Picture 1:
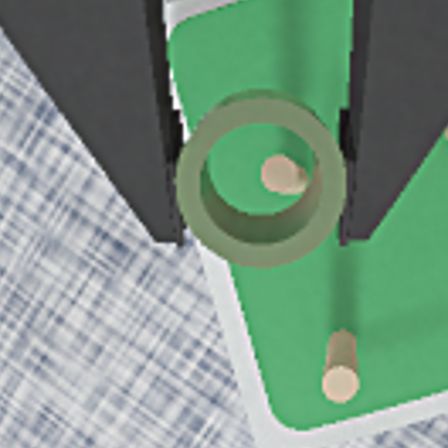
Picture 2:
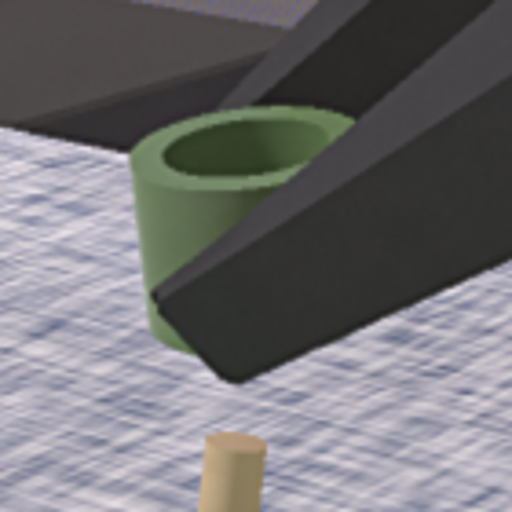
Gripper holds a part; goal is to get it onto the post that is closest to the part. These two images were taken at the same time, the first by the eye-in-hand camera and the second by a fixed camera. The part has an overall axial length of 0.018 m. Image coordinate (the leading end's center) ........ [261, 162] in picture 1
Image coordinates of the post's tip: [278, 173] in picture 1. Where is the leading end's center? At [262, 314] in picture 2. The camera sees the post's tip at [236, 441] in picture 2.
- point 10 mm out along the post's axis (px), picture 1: [273, 171]
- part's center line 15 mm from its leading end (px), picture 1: [261, 180]
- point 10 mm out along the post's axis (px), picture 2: [247, 347]
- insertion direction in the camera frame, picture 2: [-0.03, 0.95, 0.32]
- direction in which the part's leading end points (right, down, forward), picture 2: [0.19, 0.90, 0.39]
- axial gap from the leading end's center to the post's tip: 13.0 mm
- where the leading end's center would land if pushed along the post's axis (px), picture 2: [247, 437]
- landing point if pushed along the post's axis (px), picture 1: [269, 166]
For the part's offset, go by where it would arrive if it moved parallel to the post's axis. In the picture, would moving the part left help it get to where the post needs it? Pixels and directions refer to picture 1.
No
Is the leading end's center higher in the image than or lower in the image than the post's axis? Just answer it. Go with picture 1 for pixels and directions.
higher
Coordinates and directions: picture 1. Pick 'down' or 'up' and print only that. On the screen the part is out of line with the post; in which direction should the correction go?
down
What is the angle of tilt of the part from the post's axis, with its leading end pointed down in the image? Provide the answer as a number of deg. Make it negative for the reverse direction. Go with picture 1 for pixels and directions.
-12
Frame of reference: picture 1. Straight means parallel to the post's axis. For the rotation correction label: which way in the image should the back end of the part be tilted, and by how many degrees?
Left, 6°
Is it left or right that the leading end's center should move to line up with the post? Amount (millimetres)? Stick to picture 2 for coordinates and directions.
left, 1.0 mm
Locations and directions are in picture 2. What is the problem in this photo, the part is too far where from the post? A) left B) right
B
